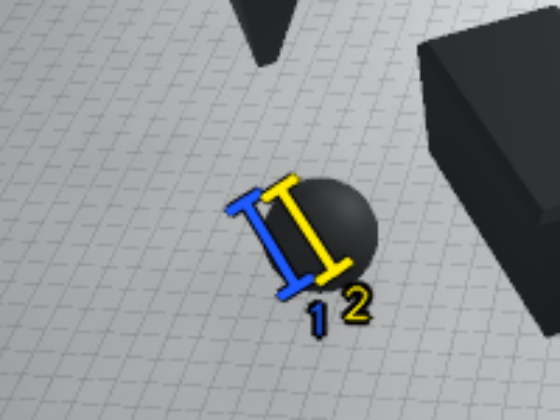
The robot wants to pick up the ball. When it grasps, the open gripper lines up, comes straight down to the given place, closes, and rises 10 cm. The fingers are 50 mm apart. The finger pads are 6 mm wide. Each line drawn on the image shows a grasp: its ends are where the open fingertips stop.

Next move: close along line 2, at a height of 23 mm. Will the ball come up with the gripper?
Yes
